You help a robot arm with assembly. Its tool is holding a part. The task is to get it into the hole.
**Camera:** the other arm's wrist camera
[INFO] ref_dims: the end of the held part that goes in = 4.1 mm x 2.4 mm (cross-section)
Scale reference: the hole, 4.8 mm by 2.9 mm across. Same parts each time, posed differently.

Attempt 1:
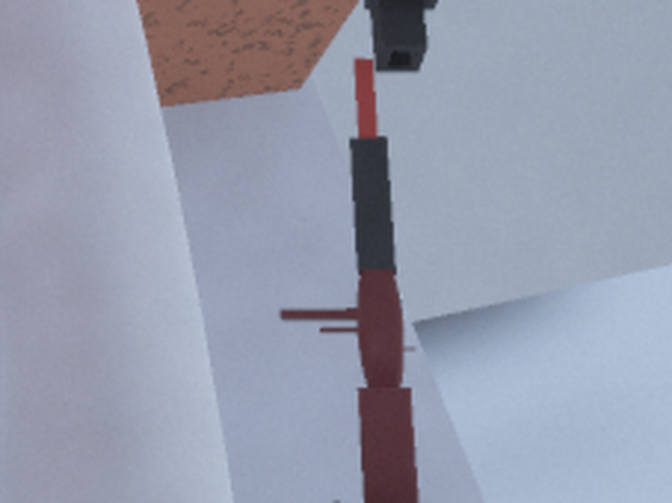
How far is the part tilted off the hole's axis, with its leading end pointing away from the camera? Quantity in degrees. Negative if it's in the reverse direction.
-8.7
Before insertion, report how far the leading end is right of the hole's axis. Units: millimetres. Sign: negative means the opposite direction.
-5
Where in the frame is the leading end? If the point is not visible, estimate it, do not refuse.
[363, 62]

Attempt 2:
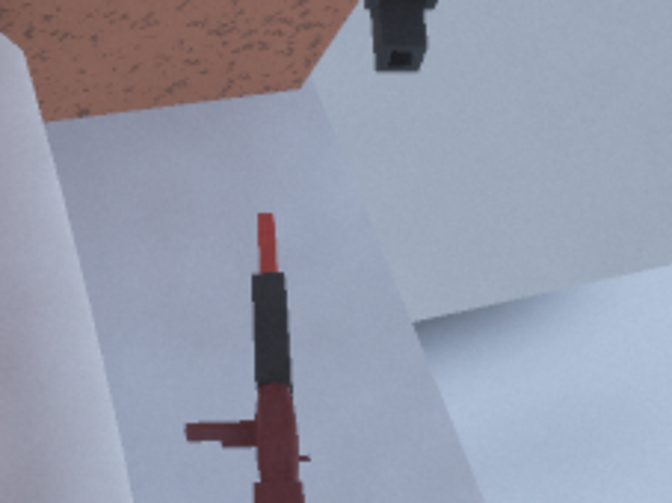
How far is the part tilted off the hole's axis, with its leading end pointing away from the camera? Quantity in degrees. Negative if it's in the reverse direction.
14.8
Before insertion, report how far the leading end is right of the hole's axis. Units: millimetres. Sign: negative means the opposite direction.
-19
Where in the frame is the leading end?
[266, 220]

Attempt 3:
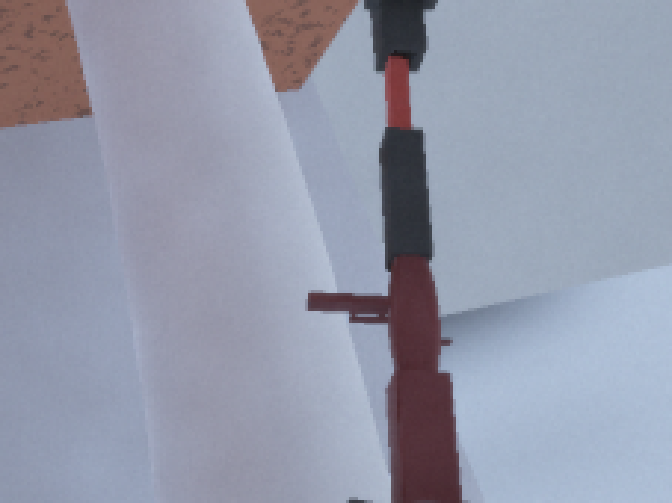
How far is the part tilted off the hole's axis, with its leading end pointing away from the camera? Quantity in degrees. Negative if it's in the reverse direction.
4.7
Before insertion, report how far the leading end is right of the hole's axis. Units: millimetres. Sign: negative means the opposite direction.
-1
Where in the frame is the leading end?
[395, 65]
